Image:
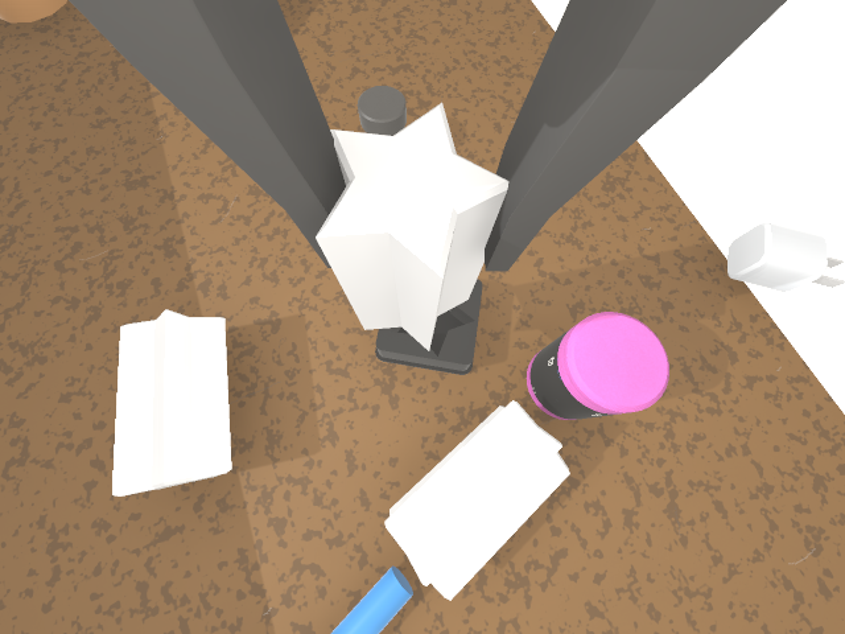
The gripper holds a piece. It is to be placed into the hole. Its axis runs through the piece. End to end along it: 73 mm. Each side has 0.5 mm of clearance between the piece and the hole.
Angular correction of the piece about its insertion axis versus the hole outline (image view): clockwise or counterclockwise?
clockwise
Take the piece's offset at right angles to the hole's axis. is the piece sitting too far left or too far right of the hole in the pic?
too far left
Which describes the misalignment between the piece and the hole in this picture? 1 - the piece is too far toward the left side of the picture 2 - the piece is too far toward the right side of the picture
1
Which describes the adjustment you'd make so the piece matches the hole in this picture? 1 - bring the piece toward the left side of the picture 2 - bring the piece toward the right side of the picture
2
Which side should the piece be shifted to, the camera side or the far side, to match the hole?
The far side, 9.4 mm.
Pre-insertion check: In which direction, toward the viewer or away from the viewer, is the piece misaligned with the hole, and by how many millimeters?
Toward the viewer, 9.4 mm
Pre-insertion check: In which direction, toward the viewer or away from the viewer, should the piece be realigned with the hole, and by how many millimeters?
Away from the viewer, 9.4 mm
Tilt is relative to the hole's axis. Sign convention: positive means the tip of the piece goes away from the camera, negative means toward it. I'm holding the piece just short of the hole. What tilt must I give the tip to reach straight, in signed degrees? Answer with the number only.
-2
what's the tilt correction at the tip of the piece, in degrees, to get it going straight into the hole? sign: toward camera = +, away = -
+2°
